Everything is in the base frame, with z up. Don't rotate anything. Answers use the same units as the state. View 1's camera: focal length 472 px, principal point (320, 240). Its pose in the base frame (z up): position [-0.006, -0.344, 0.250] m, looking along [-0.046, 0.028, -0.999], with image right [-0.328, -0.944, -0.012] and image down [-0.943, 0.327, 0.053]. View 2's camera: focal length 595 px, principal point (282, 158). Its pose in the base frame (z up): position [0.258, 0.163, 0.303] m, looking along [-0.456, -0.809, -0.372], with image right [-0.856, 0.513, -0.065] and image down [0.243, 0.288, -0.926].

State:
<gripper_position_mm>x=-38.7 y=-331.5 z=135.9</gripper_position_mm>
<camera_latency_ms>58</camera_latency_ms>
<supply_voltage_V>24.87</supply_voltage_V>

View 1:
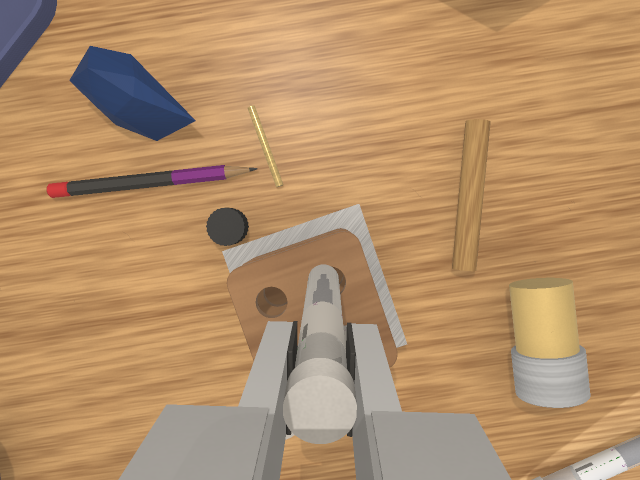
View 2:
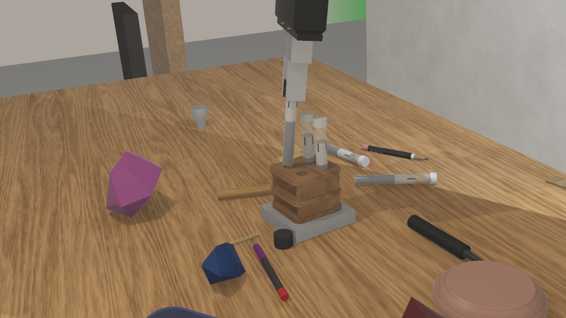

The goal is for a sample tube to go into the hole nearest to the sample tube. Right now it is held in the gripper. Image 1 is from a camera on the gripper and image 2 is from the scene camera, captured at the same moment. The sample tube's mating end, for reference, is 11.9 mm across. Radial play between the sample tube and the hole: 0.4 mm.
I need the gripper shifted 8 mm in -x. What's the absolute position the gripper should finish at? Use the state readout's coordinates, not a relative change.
x=-46.7 y=-331.5 z=135.9
